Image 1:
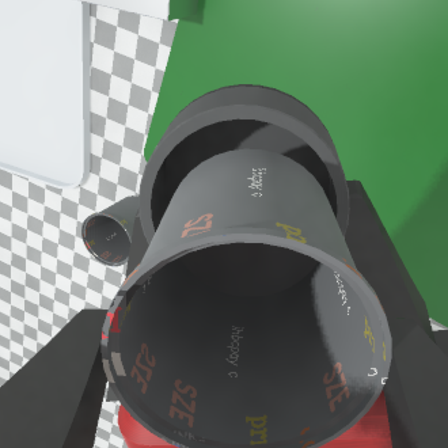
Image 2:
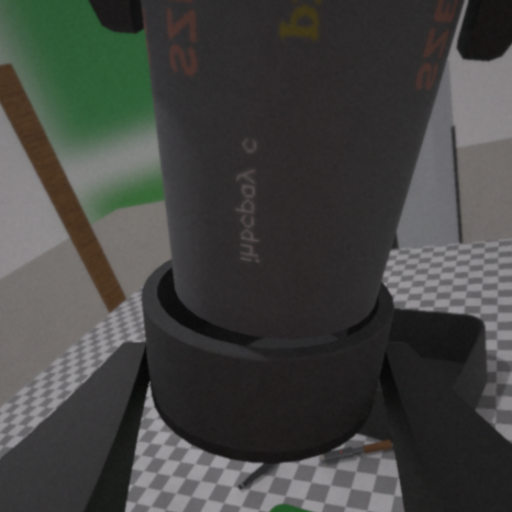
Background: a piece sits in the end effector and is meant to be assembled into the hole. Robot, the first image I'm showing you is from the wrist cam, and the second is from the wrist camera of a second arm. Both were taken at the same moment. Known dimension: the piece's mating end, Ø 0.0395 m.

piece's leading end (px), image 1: (249, 229)
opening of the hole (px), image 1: (243, 213)
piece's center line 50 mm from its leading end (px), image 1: (246, 361)
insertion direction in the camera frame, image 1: [0.03, -0.51, 0.86]
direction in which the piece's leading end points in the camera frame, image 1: [0.01, -0.54, 0.84]
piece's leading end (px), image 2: (275, 281)
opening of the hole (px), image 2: (268, 286)
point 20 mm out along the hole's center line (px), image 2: (274, 189)
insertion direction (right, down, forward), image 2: [-0.05, 0.85, 0.52]
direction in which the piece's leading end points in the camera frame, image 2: [-0.06, 0.83, 0.55]
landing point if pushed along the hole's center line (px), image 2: (275, 293)
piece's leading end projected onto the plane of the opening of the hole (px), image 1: (250, 224)
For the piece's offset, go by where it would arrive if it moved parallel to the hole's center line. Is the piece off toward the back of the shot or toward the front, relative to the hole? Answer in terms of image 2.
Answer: Toward the front
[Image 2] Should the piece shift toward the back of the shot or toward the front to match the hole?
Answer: Toward the back
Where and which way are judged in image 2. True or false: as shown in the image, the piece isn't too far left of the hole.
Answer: True
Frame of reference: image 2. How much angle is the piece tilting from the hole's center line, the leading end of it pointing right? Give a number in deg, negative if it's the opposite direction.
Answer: -1
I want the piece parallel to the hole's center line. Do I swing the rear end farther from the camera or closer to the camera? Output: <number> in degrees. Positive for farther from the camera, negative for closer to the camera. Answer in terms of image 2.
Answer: 2
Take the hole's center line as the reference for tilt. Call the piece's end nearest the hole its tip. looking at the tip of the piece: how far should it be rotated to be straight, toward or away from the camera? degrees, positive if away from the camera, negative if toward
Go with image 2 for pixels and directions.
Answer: -2°
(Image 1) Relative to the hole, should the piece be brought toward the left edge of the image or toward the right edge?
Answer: It should be brought toward the left edge.
